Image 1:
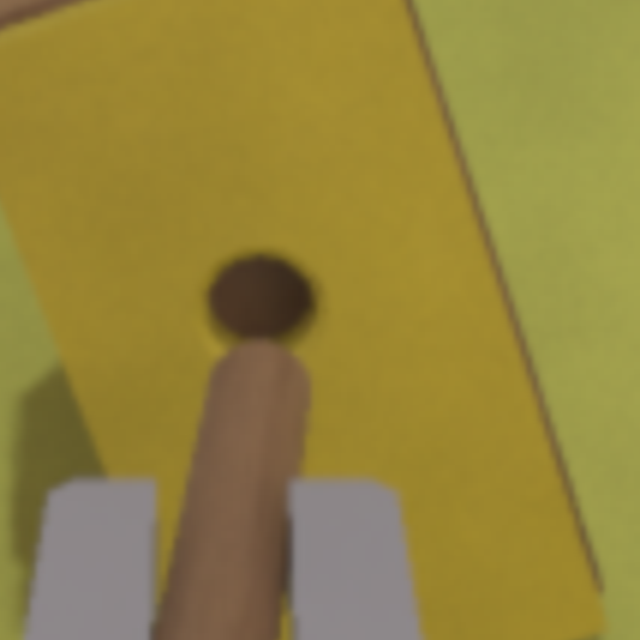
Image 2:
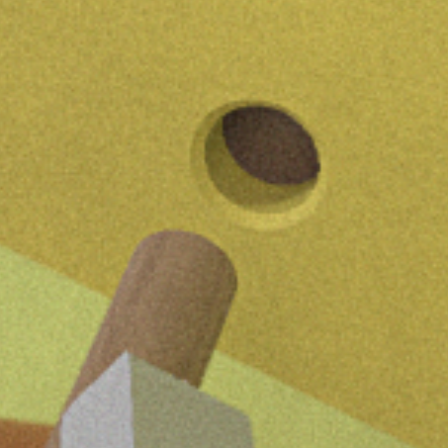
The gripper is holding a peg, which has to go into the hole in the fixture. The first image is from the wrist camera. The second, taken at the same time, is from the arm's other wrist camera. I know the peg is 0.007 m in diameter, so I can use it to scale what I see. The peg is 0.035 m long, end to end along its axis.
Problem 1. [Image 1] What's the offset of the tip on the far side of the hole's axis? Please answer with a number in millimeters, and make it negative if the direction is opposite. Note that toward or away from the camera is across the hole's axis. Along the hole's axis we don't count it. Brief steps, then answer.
Image 1: tip at (260, 388), hole at (260, 311)
Image 2: tip at (183, 274), hole at (258, 165)
Let g be the gap along the axis, d the offset away from image 1's camera, and s the offset to the right in image 1
s ≈ -0.3 mm
In image 1 it looks 5.1 mm out along the axis: 0.32 g + 0.95 d = 5.1
In image 2 it looks 8.4 mm out along the axis: 0.49 g + 0.14 d - 0.86 s = 8.4
Solving: g = 16.7 mm, d = -0.3 mm
=> -0.3

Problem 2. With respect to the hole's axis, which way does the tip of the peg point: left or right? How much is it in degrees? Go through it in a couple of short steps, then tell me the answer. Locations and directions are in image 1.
Tip at (260, 388)
20 mm back along its center line: (232, 548)
If it were straight, that would be at (265, 509)
The difference has a component of 34.9 px left
At about 16.88 px/mm, that's 34.9 / 16.88 = 2.1 mm
Its tail end leans asin(2.1 / 20) = 6° that way, so its tip points right
=> Right, 6 deg

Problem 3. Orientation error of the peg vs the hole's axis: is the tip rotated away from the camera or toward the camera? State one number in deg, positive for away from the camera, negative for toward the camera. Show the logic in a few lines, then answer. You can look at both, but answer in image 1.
Tip at (260, 388)
20 mm back along its center line: (232, 548)
If it were straight, that would be at (265, 509)
The difference has a component of 38.5 px away from the camera
At about 15.45 px/mm, that's 38.5 / 15.45 = 2.5 mm
Its tail end leans asin(2.5 / 20) = 7° that way, so its tip points toward the camera
=> -7

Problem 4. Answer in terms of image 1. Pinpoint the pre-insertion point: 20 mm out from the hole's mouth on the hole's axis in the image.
(265, 410)

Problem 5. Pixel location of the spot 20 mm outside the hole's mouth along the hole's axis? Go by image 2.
(174, 300)

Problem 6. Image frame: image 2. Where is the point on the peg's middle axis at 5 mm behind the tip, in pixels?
(163, 323)

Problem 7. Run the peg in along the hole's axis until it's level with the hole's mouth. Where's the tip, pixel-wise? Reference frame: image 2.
(252, 165)

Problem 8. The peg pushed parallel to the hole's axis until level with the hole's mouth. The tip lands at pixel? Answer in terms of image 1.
(256, 308)

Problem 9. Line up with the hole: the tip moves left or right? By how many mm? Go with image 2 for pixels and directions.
Right, 0.4 mm

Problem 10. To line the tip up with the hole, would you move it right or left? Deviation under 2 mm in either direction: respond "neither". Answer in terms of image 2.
neither

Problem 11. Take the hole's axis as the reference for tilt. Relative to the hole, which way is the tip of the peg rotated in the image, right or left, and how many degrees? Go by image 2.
Left, 2 degrees

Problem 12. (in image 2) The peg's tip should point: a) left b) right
b
